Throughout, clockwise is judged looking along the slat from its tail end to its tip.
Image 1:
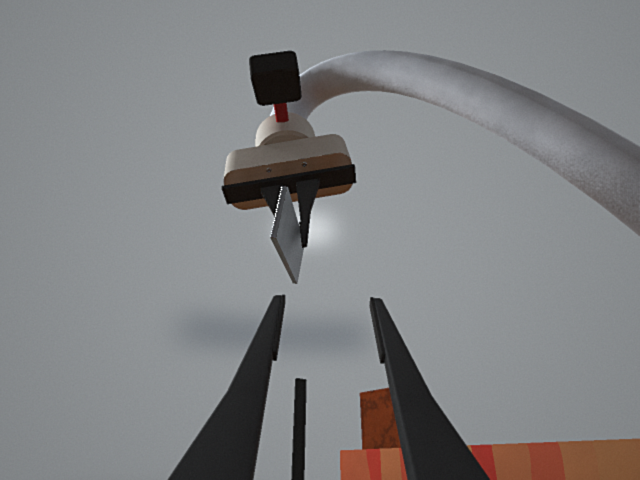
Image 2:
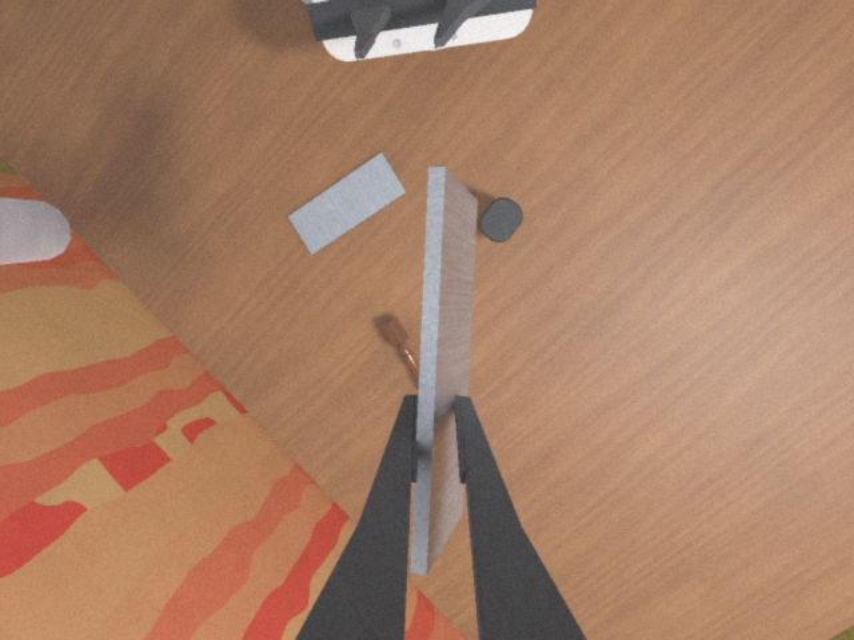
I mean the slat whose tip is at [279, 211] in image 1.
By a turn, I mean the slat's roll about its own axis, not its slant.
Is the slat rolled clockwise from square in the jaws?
no
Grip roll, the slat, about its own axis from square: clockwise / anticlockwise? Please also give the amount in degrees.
17.6 deg anticlockwise
